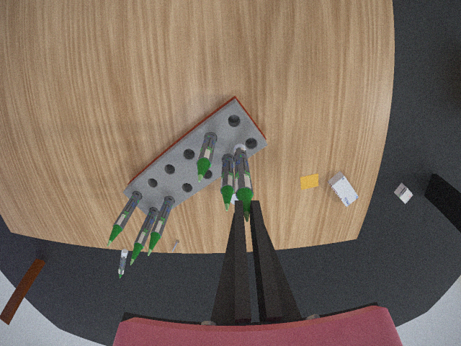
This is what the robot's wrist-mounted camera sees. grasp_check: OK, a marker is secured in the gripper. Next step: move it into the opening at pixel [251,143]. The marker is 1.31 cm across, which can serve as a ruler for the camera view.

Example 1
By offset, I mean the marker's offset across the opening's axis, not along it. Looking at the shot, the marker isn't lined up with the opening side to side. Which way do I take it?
Right
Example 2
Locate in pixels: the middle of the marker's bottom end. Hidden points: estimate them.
(239, 149)
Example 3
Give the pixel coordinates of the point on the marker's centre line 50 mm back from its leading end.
(241, 169)
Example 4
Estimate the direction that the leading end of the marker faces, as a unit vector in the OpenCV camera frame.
[0.00, -0.46, 0.89]
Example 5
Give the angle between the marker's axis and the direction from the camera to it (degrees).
21°
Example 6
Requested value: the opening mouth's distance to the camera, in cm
25.3 cm
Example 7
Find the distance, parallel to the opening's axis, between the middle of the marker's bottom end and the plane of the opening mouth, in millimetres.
Can't tell exactly from this far: roughly 13 to 39 mm. A closer look would help.
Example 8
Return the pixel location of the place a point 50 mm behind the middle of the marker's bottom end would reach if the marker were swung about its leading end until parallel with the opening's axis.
(241, 169)
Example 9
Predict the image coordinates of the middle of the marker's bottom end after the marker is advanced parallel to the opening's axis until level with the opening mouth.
(239, 143)
